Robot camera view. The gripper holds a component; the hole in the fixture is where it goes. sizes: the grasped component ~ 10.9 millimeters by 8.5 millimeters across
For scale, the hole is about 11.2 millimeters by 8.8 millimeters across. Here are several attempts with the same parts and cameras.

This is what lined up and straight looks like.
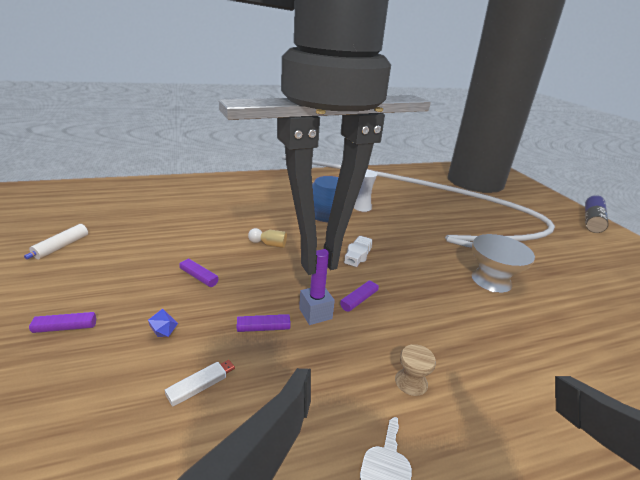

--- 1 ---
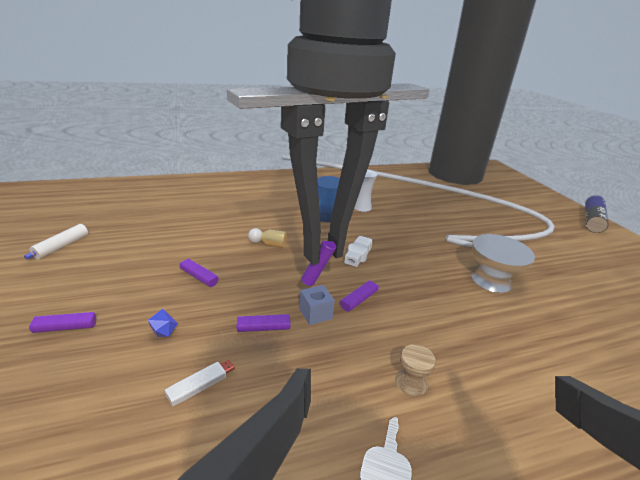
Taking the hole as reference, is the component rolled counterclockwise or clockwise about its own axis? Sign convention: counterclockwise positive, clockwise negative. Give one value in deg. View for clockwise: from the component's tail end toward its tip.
0
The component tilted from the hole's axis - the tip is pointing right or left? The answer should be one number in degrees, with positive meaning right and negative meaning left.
-21
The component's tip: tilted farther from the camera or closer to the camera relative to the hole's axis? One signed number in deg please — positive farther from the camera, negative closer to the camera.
2
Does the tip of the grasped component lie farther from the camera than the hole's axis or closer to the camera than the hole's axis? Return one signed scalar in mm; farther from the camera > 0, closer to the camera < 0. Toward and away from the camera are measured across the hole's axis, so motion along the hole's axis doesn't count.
6.4
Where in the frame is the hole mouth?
[317, 295]
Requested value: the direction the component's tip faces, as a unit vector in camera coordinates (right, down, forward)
[-0.42, 0.75, 0.51]
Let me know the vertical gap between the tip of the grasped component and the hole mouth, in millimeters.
7.5 mm

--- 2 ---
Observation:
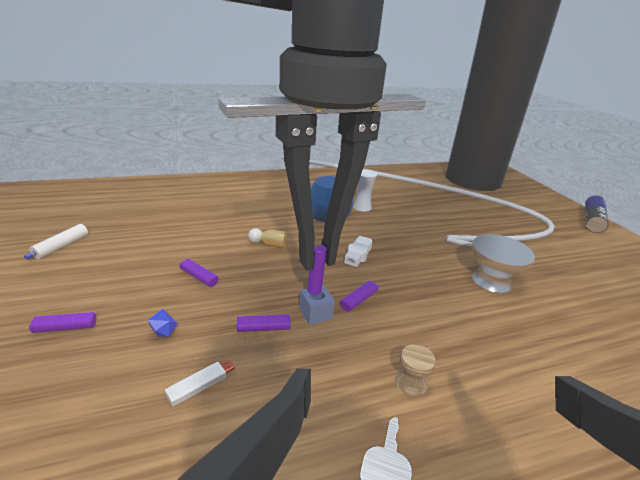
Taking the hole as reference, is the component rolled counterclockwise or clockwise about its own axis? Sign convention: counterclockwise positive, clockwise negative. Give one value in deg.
4
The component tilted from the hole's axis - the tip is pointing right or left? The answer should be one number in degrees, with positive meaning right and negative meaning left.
-1
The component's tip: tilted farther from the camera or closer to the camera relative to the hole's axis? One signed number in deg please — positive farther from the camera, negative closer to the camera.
-2
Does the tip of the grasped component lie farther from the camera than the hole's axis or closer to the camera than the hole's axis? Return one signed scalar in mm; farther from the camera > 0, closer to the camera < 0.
4.4
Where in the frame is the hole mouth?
[317, 295]
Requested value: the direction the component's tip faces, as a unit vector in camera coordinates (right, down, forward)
[-0.09, 0.87, 0.48]
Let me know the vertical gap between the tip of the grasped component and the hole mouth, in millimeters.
0.4 mm

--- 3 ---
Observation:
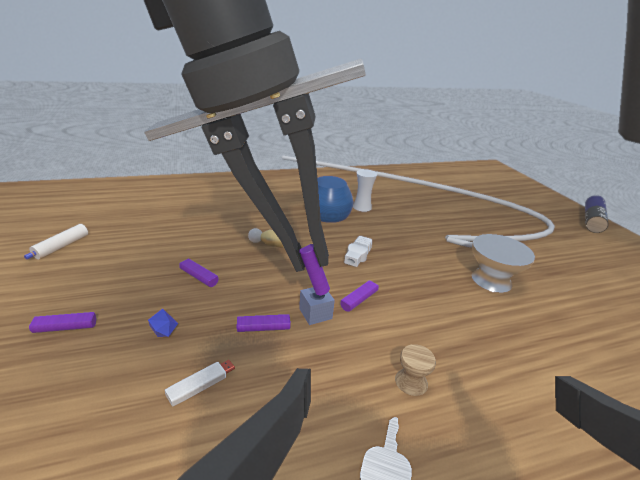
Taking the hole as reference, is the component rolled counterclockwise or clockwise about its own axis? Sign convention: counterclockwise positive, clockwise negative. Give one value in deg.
1
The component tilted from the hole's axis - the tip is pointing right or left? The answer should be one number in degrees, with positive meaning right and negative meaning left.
20
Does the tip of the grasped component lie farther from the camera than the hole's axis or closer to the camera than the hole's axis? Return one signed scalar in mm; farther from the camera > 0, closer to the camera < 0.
-7.3
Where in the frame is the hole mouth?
[317, 295]
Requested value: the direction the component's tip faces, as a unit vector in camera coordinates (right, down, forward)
[0.28, 0.82, 0.50]
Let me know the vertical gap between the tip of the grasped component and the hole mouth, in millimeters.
10.4 mm

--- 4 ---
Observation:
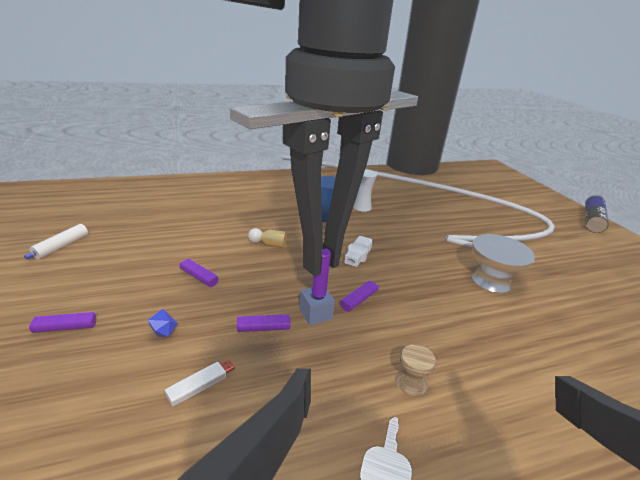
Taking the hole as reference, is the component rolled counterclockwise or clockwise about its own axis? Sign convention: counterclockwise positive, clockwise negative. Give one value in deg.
4
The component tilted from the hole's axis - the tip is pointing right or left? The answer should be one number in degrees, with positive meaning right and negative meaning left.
0
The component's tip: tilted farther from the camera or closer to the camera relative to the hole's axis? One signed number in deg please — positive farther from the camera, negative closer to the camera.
0
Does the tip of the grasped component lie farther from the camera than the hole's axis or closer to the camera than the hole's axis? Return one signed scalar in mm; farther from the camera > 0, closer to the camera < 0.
1.4
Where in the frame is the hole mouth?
[317, 295]
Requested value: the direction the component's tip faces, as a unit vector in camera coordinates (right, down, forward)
[-0.08, 0.85, 0.52]
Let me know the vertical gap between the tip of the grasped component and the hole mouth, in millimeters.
0.5 mm

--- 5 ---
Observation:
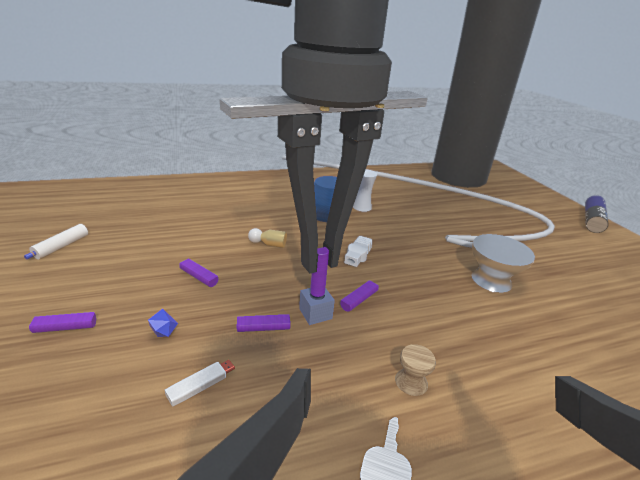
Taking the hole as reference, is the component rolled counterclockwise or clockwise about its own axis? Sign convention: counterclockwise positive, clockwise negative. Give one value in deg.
0
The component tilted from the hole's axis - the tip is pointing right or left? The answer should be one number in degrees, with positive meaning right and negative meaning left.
0
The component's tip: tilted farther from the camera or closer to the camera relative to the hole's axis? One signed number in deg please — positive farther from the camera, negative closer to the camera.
0
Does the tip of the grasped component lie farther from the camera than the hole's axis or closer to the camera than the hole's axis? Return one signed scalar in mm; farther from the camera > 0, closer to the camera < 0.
0.1
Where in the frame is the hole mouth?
[317, 295]
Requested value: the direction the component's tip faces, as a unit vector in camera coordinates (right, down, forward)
[-0.07, 0.85, 0.52]
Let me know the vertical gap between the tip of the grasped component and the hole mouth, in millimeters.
2.4 mm

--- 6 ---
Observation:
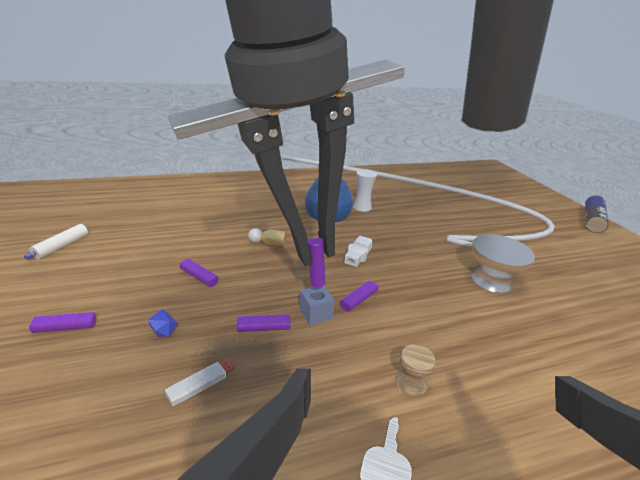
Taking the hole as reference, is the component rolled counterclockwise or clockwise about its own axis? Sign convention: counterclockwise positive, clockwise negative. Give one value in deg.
-22
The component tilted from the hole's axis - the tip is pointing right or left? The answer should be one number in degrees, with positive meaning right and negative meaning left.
7
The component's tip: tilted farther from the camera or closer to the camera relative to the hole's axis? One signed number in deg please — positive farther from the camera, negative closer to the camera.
3
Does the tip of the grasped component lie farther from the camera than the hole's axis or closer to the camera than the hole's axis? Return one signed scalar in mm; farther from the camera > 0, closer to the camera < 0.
0.0
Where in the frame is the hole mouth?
[317, 295]
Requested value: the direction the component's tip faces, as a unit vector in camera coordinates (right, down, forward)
[0.05, 0.83, 0.56]
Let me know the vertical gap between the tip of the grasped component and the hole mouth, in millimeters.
11.1 mm

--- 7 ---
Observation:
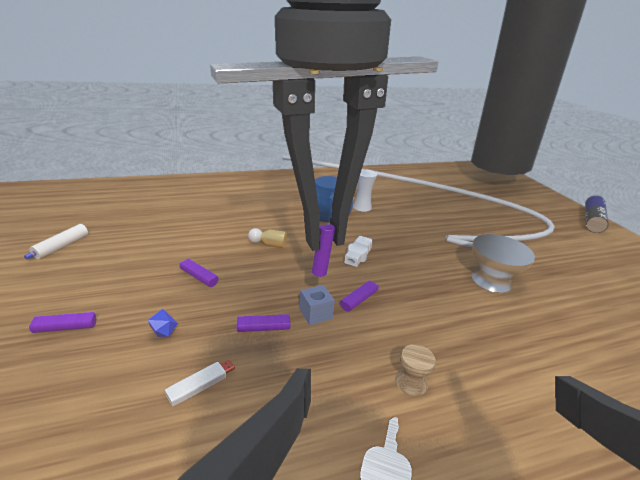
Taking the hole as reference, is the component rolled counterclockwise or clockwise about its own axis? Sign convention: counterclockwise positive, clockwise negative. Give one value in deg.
-3
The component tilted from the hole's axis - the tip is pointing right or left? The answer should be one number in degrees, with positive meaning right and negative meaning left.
-4
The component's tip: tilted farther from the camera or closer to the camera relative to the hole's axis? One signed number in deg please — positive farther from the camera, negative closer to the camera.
-2
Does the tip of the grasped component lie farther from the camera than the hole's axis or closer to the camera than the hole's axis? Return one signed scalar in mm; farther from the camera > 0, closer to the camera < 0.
-0.1
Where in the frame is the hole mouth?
[317, 295]
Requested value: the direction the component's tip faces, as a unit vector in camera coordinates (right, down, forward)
[-0.14, 0.87, 0.48]
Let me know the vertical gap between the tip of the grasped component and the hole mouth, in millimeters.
20.3 mm
